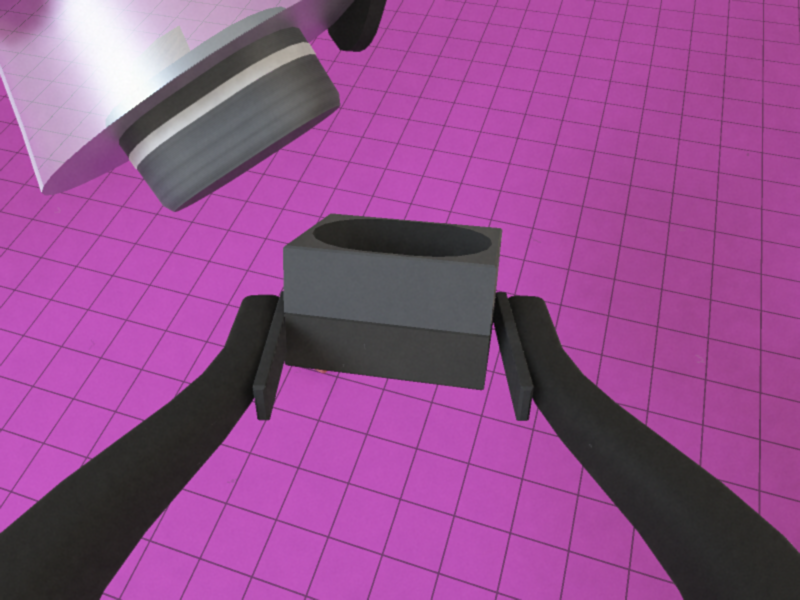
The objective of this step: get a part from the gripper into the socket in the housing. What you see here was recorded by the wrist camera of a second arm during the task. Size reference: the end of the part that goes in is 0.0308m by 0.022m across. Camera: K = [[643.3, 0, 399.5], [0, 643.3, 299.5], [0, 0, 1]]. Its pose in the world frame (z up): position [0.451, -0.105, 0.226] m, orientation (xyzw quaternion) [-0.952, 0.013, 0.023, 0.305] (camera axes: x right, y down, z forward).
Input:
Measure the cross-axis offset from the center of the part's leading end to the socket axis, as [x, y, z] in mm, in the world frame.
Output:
[21.7, 20.0, -16.4]

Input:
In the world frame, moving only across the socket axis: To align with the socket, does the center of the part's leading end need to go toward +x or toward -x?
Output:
+x

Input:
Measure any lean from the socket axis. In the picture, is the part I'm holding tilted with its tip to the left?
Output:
No

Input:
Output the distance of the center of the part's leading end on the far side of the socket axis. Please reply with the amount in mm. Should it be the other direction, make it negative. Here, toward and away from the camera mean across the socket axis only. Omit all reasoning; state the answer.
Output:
-23.4

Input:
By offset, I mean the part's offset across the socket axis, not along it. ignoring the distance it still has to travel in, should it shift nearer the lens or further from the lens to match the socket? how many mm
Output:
further from the lens, 23.4 mm

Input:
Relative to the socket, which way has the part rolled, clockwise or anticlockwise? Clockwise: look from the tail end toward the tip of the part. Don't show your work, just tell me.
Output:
anticlockwise

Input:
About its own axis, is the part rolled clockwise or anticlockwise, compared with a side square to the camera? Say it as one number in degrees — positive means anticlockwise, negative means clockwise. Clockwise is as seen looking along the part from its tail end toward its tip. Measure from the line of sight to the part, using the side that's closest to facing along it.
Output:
-10.4

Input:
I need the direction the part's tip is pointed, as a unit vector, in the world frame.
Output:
[0.49, -0.54, -0.69]

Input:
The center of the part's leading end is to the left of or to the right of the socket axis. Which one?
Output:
left

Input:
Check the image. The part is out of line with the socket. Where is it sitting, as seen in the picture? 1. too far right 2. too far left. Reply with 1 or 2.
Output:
2

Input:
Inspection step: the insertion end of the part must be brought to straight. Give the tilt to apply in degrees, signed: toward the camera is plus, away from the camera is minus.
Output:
-7.4°
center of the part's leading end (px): (258, 159)
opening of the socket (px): (402, 235)
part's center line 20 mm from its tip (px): (176, 36)
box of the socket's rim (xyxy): [313, 218, 491, 256]
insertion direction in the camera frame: [-0.05, 0.94, 0.34]
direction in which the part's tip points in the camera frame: [0.53, 0.82, 0.23]
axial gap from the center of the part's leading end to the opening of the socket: 17.1 mm
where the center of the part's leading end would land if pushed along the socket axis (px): (261, 269)
